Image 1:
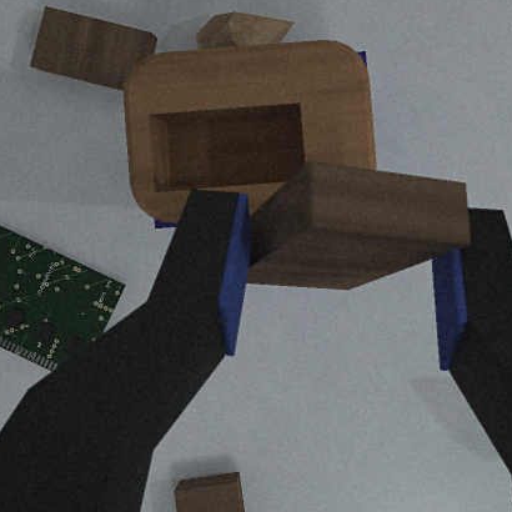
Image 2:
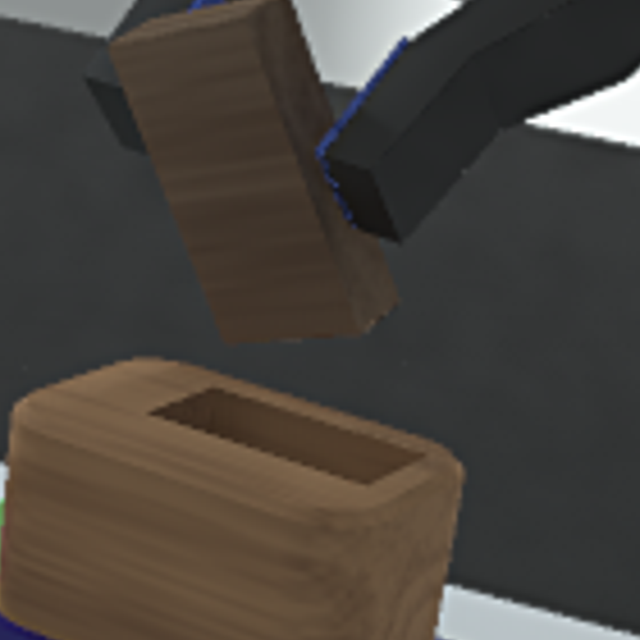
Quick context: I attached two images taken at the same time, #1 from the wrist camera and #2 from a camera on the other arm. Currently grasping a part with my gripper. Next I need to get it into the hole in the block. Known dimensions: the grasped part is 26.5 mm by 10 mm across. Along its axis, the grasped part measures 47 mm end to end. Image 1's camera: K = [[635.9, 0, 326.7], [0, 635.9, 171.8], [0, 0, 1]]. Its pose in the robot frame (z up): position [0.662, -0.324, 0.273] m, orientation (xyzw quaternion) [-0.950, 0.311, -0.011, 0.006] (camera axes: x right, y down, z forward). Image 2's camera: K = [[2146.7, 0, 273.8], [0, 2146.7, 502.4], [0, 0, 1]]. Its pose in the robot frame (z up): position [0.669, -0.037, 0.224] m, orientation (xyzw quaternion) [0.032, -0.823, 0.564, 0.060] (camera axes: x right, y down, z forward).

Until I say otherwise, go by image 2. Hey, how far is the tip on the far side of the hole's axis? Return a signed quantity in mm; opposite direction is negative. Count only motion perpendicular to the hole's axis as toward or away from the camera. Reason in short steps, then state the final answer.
Tip at [311, 325], hole at [286, 434]
Gap along the axis ≈ 7.0 mm
Pushed straight in, it lands at [304, 371]
Its miss has a component of 64.4 px further from the camera
Scale that way ≈ 2.24 px/mm
Offset = 64.4 / 2.24 = 28.8 mm
=> 28.8

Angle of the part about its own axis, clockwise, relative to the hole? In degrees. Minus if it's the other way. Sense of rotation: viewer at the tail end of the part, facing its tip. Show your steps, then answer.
Across its tip, its midline runs from [247, 330] to [379, 320]
Matched to the hole, that would run from [240, 336] to [386, 314]
So it's rolled about 8° clockwise
=> 8

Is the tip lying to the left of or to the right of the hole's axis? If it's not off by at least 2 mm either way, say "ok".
ok

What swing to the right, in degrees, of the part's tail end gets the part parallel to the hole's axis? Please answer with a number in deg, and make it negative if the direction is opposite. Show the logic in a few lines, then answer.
Tip at [311, 325]
30 mm back along its center line: [238, 132]
If it were straight, that would be at [341, 119]
The difference has a component of 100.1 px to the left
At about 7.19 px/mm, that's 100.1 / 7.19 = 13.9 mm
Its tail end leans asin(13.9 / 30) = 28° that way, so its tip points to the right
=> 28

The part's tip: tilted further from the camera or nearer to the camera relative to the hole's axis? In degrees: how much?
further, 4 degrees

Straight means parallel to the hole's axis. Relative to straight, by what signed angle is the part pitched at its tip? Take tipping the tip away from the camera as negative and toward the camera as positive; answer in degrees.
-4°
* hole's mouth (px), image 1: [227, 147]
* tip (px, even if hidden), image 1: [290, 263]
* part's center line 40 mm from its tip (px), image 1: [373, 215]
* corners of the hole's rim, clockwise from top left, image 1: [148, 114], [300, 102], [306, 180], [154, 192]
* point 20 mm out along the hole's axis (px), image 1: [213, 141]
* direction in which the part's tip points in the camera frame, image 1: [-0.38, 0.31, 0.87]
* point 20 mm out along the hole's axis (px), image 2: [307, 289]
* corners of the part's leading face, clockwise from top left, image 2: [228, 344], [265, 316], [397, 305], [361, 335]
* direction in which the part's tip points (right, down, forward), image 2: [0.34, 0.86, 0.37]
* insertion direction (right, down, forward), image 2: [-0.13, 0.92, 0.36]
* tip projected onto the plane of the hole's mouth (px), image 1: [291, 259]

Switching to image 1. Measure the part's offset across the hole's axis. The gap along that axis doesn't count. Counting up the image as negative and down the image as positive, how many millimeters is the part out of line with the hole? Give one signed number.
+24.9 mm

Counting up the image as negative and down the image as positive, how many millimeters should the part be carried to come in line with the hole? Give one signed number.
-24.9 mm
